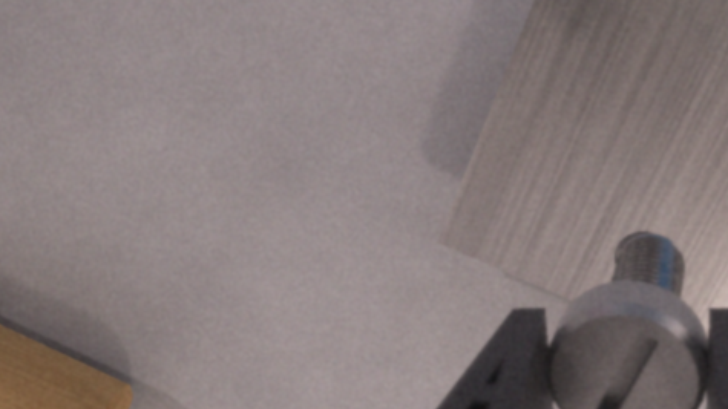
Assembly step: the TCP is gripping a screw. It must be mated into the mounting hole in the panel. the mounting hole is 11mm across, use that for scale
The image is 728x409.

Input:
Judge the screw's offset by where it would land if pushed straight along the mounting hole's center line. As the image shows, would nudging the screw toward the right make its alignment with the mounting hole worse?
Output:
Yes

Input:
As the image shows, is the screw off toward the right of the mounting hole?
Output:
Yes

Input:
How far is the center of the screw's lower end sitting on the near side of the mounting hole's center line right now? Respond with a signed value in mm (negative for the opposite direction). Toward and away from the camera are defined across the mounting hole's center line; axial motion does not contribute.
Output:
16

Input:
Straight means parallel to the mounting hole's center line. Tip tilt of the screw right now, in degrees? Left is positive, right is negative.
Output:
-7°

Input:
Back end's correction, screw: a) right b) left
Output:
a

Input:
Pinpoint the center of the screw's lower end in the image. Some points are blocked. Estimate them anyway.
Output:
(651,263)

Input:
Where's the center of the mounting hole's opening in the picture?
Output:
(642,258)

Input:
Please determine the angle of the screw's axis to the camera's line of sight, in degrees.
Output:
24 deg

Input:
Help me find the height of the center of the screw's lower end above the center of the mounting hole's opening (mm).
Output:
41 mm

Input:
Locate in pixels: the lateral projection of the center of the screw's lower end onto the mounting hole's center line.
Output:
(646,361)
